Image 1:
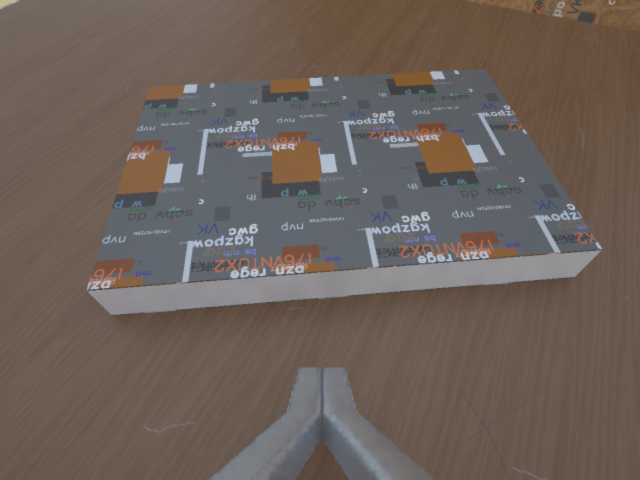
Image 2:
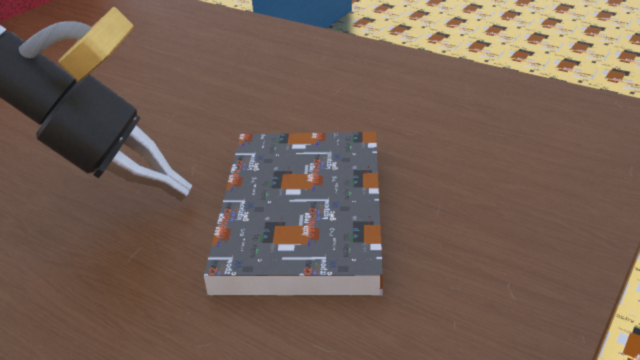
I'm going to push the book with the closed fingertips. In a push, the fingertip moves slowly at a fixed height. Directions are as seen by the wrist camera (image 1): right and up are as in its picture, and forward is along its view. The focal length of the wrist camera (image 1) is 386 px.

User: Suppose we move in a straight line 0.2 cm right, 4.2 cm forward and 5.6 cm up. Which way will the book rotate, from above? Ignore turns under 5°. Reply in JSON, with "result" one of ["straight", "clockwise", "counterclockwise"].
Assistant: {"result": "straight"}

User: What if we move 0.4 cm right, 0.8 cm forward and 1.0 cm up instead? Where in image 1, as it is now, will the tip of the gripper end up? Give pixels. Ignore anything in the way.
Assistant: (332, 347)

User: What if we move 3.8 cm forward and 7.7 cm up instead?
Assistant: (321, 183)

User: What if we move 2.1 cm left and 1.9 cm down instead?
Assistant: (263, 434)

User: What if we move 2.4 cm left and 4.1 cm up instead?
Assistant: (253, 268)
